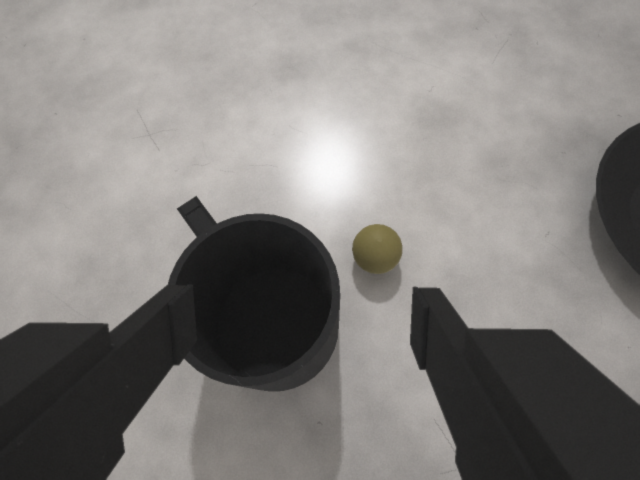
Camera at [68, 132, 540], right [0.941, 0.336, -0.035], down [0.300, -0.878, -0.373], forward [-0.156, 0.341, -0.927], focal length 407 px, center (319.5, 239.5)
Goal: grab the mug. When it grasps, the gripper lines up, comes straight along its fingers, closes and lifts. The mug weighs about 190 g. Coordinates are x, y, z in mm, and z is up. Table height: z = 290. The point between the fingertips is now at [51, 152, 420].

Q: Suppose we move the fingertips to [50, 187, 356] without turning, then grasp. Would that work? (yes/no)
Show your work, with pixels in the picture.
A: Open fingertips: [268, 271] and [404, 272]
Their height above the table: 66 mm
Way in: clear.
The fingers overlap it by 21 mm from their tips.
Width at the pads: 8 mm
Once gripped, the pads press on it about 15° from head-on.
Weight: about 190 g
Center of mass: [261, 305]
The pads can hold that.
Answer: yes

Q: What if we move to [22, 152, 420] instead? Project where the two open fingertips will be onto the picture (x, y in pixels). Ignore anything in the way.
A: [112, 282] and [318, 284]

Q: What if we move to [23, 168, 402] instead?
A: [158, 257] and [335, 258]

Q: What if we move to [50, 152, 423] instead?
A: [187, 308] and [408, 311]
